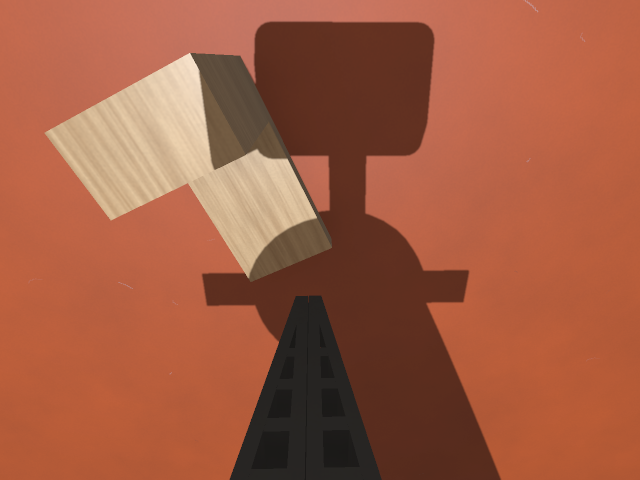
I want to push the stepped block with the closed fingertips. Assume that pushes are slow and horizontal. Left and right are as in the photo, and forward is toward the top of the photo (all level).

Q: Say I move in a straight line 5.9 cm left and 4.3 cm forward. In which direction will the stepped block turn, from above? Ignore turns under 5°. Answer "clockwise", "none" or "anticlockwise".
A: clockwise

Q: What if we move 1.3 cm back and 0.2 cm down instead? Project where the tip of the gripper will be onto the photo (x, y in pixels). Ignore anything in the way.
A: [309, 329]

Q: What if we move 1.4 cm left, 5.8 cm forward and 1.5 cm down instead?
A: [259, 110]

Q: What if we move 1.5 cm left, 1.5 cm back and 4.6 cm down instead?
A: [275, 271]

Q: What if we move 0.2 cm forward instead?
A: [308, 298]
